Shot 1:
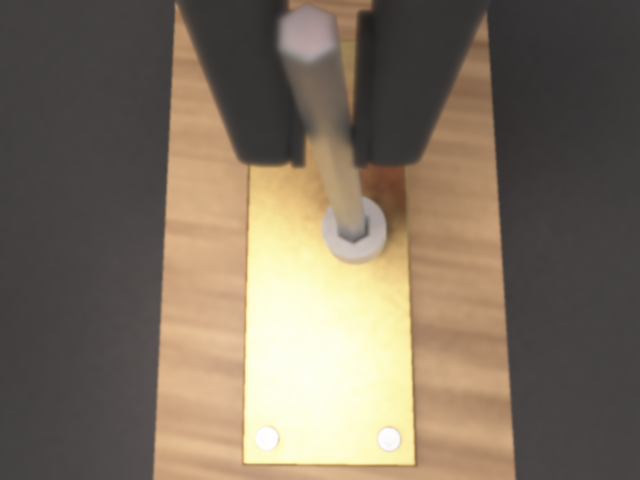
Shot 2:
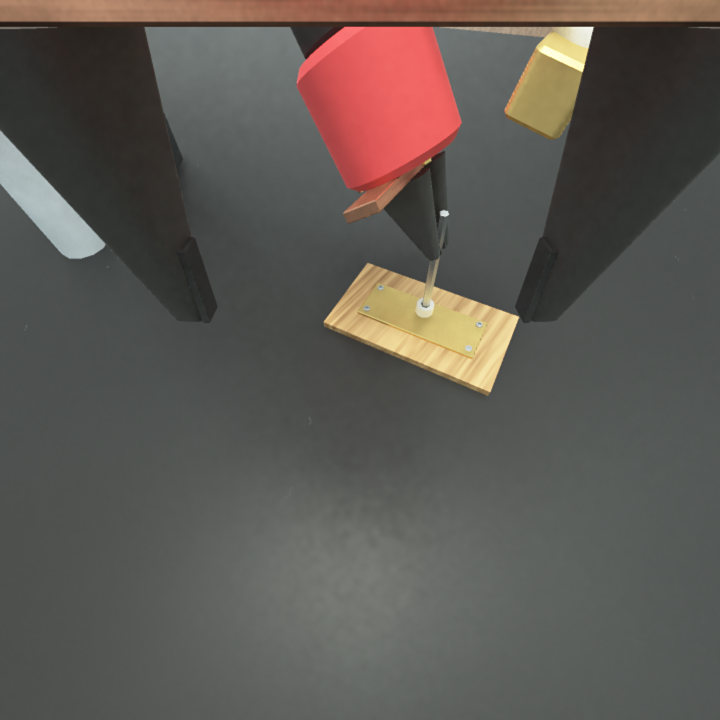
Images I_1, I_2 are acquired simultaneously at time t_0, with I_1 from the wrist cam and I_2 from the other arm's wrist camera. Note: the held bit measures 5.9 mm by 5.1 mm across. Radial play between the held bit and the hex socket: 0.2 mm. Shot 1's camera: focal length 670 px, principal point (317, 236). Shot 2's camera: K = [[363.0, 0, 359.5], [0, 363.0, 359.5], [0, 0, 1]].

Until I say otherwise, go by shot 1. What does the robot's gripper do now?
It's lined up and straight, so push it straight in.
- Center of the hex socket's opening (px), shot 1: (353, 226)
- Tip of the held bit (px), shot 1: (352, 227)
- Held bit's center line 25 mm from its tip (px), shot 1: (345, 194)
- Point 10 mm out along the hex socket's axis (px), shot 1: (350, 214)
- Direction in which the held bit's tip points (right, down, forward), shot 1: [0.10, 0.21, 0.97]
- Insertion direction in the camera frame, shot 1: [0.10, 0.21, 0.97]
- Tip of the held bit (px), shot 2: (425, 304)
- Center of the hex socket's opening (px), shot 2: (425, 304)
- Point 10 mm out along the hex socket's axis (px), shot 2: (427, 295)
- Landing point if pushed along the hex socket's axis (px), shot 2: (425, 304)
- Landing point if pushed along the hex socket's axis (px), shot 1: (353, 227)
